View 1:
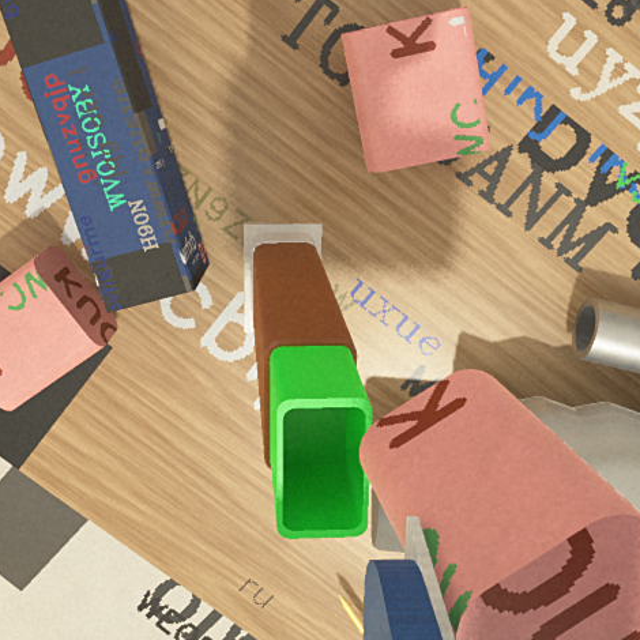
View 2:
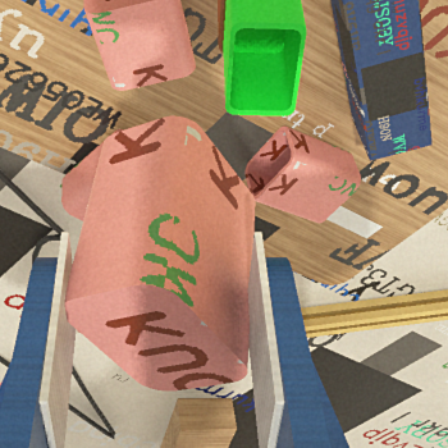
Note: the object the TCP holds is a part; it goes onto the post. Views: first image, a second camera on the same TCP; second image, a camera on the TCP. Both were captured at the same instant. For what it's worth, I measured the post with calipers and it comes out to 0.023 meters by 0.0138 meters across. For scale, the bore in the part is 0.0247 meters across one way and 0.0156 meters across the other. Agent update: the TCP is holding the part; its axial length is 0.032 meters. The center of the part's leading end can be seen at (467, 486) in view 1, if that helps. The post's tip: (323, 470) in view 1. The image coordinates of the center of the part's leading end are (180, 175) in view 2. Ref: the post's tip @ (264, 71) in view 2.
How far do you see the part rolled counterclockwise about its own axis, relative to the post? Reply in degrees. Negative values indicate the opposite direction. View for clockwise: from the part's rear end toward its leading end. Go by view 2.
31
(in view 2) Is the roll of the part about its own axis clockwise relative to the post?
no
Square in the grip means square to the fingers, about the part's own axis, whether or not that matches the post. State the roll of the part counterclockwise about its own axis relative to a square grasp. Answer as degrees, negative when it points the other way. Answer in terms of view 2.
31
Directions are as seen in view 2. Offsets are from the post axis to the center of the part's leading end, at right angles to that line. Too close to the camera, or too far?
Too far.
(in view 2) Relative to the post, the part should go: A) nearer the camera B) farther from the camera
A
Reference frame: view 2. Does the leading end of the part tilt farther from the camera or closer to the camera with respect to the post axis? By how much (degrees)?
2 deg closer
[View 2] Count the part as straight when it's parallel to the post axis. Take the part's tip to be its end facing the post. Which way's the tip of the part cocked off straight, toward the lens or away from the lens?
Toward
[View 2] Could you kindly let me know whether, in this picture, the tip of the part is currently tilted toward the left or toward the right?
The tip is tilted toward the right.
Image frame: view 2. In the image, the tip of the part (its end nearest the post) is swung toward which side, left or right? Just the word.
right
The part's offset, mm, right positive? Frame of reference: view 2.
-16 mm
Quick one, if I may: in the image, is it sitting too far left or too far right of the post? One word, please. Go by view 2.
left
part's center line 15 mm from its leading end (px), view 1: (522, 560)
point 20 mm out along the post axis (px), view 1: (342, 557)
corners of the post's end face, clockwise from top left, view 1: (276, 399), (372, 397), (367, 536), (276, 539)
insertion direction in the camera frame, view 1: [-0.05, -0.24, 0.97]
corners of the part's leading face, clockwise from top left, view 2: (92, 139), (187, 108), (264, 208), (174, 231)
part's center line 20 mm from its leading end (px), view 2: (166, 272)
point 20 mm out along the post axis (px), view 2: (271, 146)
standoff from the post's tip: 19 mm
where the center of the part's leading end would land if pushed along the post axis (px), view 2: (182, 103)
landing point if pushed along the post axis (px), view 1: (429, 413)
